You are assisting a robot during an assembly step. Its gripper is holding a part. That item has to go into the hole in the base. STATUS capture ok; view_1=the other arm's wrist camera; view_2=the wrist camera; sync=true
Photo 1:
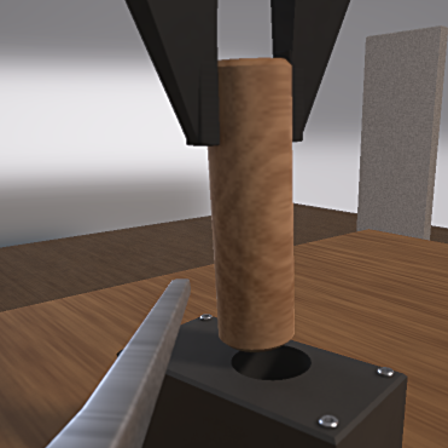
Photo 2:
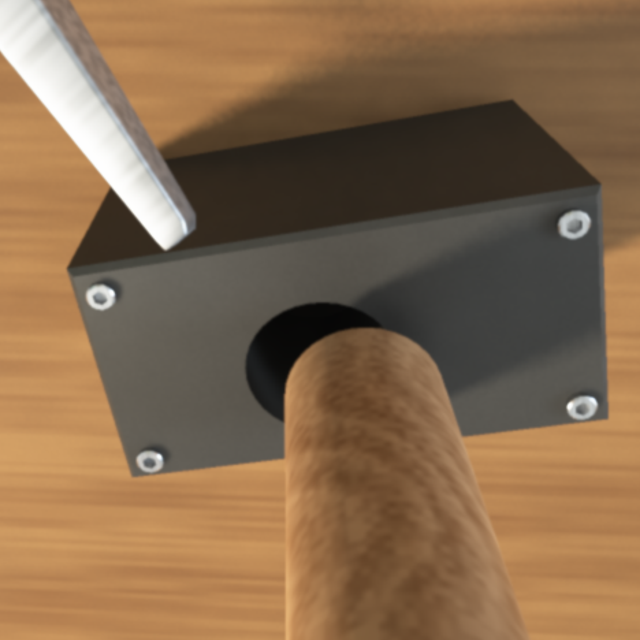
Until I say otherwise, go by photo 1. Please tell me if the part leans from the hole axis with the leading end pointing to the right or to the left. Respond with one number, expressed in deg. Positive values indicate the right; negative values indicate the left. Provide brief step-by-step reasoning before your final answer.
Leading end at [256, 337]
50 mm back along its center line: [251, 199]
If it were straight, that would be at [255, 198]
The difference has a component of 4.0 px to the left
At about 3.01 px/mm, that's 4.0 / 3.01 = 1.3 mm
Its back end leans asin(1.3 / 50) = 1° that way, so its leading end points to the right
So: 1
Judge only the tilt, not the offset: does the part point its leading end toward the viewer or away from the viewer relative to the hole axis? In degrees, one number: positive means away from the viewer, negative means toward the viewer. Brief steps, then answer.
If it were straight, the part would be seen about 66° from end-on
It's seen about 64° from end-on
Its back end leans 66 - 64 = 2° toward the viewer, so its leading end points away from the viewer
So: 2
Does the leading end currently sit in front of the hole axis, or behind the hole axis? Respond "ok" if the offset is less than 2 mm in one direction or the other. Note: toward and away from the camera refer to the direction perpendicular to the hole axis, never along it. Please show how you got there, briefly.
Photo 1: leading end at [256, 337], hole at [271, 361]
Photo 2: leading end at [362, 390], hole at [321, 369]
Let g be the gap along the axis, d the offset away from photo 1's camera, and s the offset to the right in photo 1
s ≈ -5.1 mm
In photo 1 it looks 8.4 mm out along the axis: 0.9 g + 0.44 d + 0.01 s = 8.4
In photo 2 it looks 6.8 mm across the axis (right is positive): 0.67 d - 0.75 s = 6.8
Solving: g = 7.2 mm, d = 4.4 mm
So: Behind
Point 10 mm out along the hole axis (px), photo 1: [271, 334]
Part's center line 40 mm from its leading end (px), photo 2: [393, 575]
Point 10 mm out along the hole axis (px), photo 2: [324, 403]
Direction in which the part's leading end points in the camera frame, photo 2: [0.06, -0.33, 0.94]
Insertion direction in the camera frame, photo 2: [0.05, -0.37, 0.93]
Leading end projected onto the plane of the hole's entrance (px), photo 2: [358, 366]
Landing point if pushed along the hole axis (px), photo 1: [256, 355]
